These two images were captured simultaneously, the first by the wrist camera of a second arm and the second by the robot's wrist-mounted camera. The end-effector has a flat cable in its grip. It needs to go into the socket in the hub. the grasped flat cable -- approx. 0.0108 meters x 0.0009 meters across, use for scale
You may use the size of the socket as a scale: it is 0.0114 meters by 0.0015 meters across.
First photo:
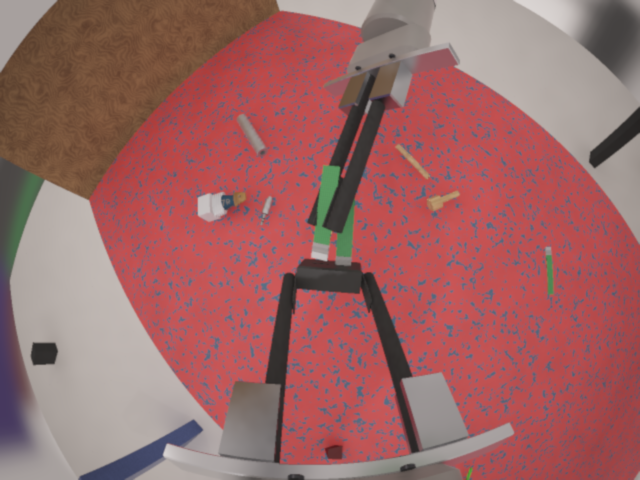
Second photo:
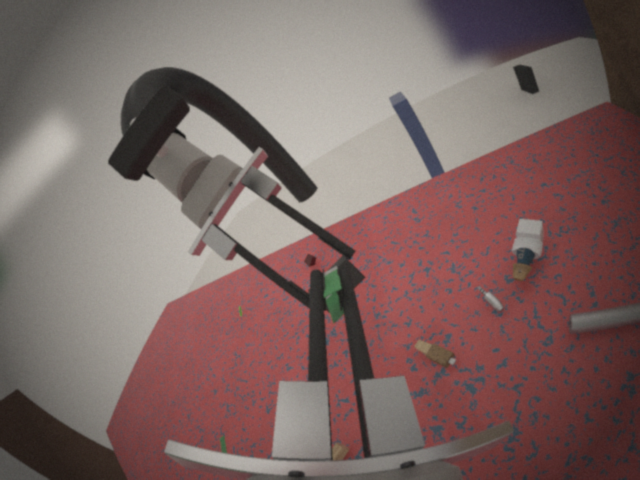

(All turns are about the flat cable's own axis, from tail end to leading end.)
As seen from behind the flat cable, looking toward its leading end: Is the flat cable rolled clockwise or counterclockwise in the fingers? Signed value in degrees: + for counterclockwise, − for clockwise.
31.2
